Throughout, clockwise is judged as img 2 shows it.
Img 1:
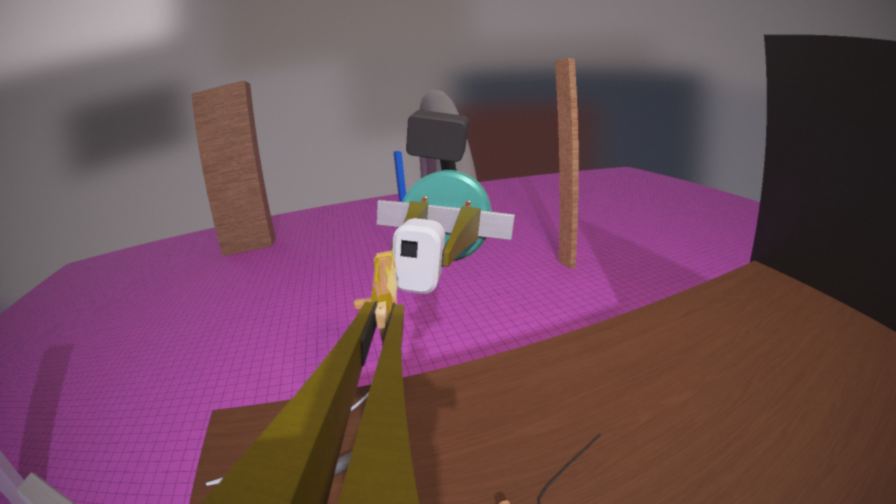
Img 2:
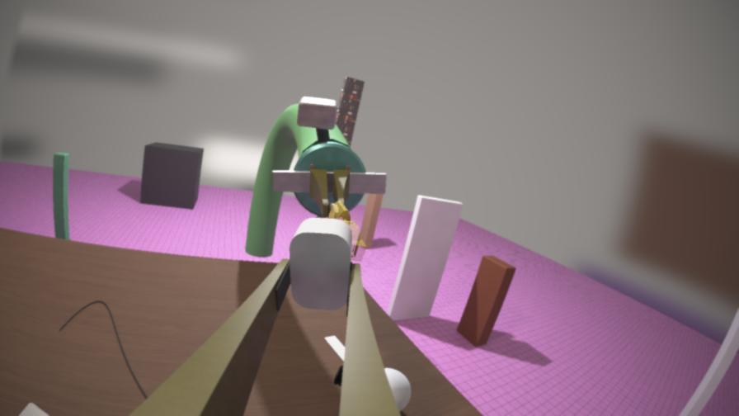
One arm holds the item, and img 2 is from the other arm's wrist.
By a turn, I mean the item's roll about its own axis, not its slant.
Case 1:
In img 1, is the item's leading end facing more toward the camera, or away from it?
Away
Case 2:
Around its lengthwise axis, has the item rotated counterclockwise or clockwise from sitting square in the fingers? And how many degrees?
12 deg clockwise
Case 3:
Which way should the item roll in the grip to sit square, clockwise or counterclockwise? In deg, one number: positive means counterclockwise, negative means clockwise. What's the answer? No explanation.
12
